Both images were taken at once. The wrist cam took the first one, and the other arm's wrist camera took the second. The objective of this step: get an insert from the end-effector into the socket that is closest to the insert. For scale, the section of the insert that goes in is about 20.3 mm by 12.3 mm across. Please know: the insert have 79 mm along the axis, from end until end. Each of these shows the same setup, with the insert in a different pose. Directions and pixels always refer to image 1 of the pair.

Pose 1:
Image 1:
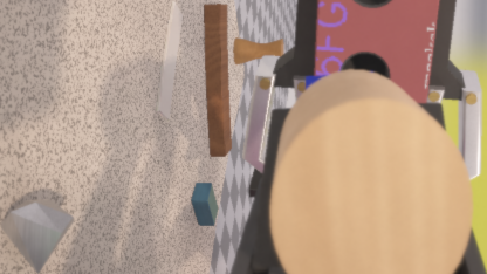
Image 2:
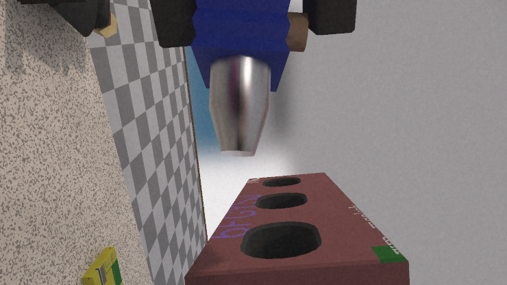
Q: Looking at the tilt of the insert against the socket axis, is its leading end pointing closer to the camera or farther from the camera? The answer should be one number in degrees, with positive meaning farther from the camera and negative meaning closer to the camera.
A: 11

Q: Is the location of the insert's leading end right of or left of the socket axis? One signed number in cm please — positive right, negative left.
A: -0.74

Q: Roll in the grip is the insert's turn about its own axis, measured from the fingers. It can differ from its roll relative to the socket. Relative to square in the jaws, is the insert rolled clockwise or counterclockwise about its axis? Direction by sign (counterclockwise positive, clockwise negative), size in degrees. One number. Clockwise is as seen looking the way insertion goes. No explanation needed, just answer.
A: 1

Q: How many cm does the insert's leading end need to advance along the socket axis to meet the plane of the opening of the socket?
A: 1.90 cm

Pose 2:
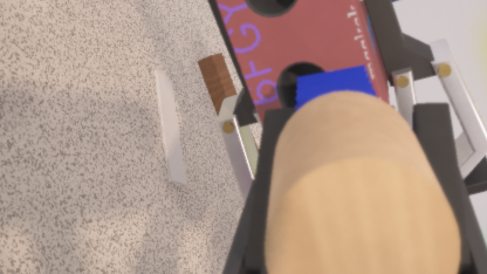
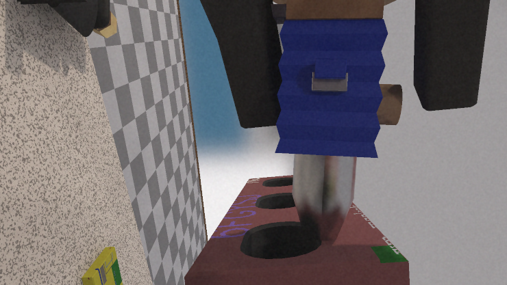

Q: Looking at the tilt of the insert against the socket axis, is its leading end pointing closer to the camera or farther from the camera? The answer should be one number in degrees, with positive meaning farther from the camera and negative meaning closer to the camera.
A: 4

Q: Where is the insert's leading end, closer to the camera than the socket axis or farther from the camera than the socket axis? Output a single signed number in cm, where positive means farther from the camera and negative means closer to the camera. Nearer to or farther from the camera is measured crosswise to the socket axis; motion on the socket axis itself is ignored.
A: -0.43

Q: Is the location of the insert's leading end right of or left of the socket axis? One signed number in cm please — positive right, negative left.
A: 0.75

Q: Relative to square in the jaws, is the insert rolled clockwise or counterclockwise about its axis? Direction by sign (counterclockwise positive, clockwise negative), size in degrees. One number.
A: 6

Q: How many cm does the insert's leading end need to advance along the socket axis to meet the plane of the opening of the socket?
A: 0.06 cm

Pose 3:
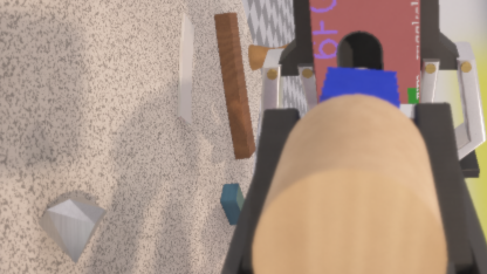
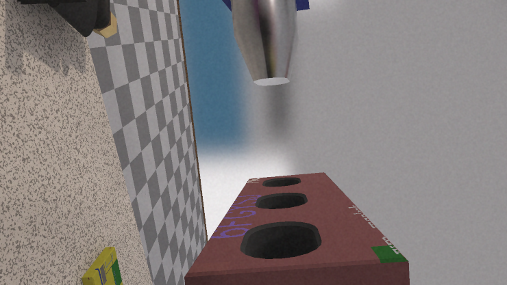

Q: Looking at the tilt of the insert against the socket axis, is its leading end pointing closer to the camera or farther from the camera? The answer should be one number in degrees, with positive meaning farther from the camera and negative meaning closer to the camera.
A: 0

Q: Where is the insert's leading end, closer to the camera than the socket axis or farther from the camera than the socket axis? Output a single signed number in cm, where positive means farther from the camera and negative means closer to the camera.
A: -0.22

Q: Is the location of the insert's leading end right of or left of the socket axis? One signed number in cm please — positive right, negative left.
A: 0.08

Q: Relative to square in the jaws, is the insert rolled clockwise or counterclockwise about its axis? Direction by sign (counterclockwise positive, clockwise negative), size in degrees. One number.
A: -6

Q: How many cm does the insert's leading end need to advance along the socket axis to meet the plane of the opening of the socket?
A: 3.35 cm

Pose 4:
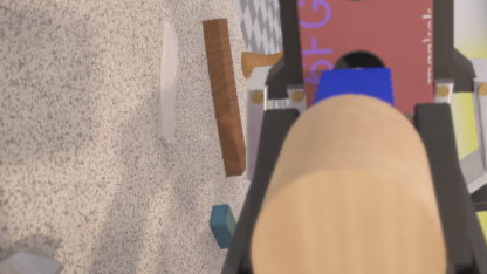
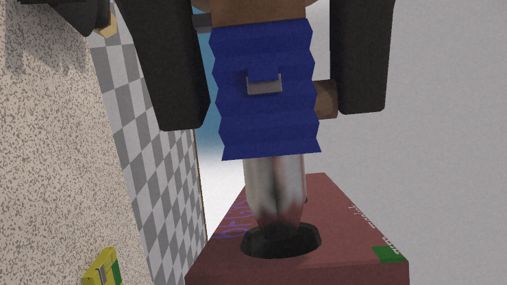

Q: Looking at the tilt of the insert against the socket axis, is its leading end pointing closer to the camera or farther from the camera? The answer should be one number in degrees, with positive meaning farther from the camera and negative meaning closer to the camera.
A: 0

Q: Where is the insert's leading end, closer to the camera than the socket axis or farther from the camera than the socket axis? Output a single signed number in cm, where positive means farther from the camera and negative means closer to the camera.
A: 0.00

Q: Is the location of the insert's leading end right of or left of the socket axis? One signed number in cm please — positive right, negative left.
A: 0.00

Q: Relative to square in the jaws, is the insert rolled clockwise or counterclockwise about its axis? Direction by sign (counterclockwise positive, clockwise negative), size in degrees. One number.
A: 0

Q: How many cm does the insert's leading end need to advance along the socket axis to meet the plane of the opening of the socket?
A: 0.12 cm

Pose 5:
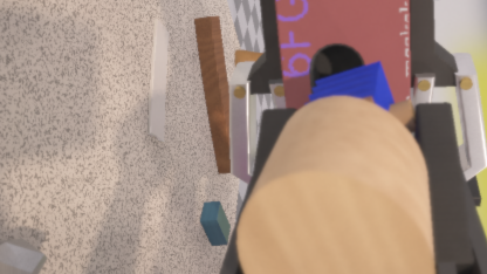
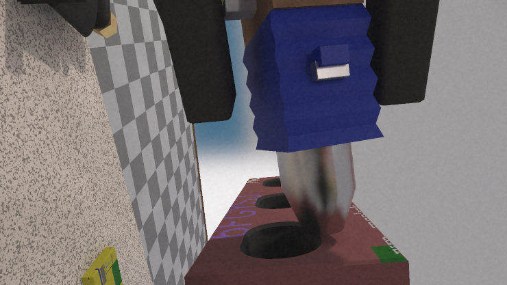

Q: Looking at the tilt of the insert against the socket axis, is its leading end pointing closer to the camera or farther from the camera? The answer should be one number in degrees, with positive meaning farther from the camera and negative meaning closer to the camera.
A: -1

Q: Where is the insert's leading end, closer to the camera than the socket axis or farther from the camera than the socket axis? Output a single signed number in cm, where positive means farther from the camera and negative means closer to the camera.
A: 0.05

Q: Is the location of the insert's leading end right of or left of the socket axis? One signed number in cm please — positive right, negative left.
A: 0.90

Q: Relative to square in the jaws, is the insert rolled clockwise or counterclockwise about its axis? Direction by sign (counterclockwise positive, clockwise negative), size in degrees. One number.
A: 17

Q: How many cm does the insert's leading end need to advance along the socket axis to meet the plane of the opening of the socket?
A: 0.22 cm

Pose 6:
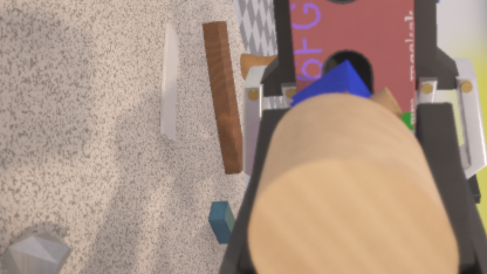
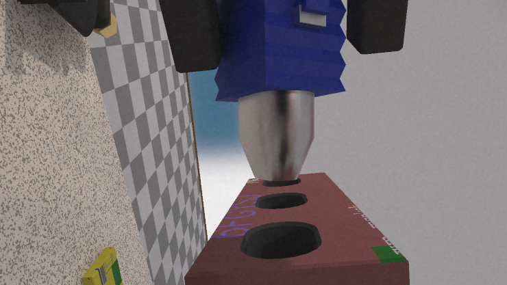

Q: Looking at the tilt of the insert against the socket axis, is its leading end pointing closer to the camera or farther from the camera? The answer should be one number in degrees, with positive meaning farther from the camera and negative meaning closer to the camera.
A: 3

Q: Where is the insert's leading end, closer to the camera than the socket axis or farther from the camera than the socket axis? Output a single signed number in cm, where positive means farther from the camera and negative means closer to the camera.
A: -0.18

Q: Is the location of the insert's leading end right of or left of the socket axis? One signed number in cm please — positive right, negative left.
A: -0.05

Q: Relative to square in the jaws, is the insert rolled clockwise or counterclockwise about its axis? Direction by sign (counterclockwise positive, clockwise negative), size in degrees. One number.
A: 31

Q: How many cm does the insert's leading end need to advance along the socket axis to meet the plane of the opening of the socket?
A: 1.28 cm
